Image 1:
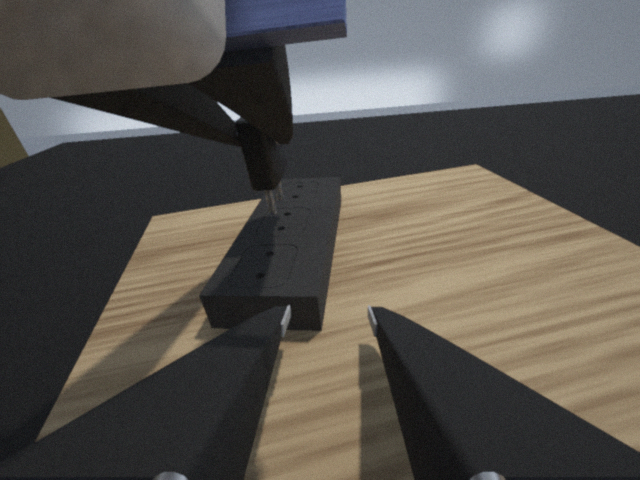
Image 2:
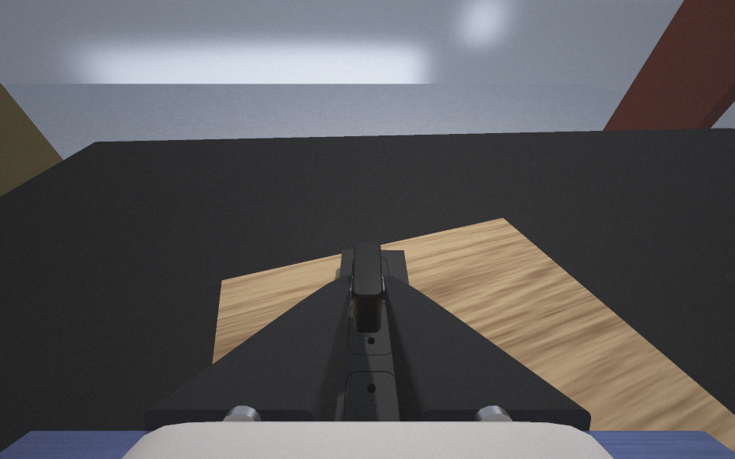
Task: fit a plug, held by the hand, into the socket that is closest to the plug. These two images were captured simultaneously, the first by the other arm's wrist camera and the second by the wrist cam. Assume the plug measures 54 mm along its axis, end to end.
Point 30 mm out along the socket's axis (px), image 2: (372, 301)
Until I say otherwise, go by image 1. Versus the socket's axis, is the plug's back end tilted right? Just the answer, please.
No
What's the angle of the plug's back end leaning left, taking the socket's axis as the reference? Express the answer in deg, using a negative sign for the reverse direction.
2
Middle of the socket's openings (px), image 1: (284, 220)
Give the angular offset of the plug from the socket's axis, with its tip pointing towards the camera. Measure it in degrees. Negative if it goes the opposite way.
-1
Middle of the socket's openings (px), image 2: (370, 326)
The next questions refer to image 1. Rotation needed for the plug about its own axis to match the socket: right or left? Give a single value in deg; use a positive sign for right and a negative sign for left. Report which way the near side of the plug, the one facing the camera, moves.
0
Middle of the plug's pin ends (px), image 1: (277, 206)
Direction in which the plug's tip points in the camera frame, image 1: [0.10, 0.82, 0.56]
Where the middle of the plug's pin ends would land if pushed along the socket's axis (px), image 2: (367, 328)
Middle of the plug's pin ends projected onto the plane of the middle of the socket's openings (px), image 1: (279, 221)
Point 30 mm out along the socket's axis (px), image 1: (276, 175)
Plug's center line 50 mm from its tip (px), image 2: (367, 271)
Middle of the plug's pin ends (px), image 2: (367, 319)
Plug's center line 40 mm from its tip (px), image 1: (262, 140)
